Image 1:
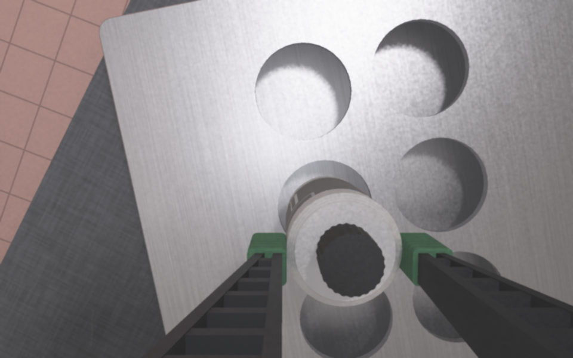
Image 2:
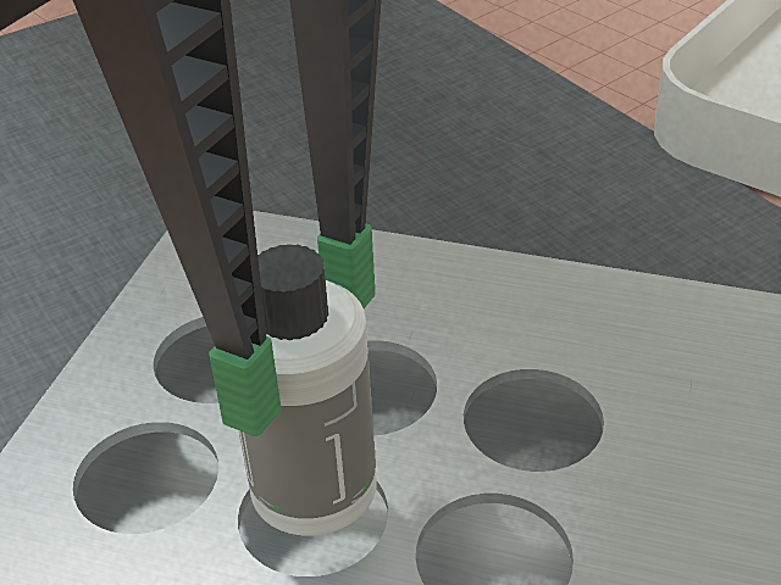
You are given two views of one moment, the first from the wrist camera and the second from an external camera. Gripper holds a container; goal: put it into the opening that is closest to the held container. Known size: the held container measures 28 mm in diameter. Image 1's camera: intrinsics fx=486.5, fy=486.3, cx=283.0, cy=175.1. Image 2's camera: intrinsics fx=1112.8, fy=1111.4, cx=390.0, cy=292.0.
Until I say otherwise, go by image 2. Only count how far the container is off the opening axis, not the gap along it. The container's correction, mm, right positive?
-1.0 mm
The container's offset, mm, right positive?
1.0 mm
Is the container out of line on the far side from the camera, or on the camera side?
On the camera side, 1.3 mm.
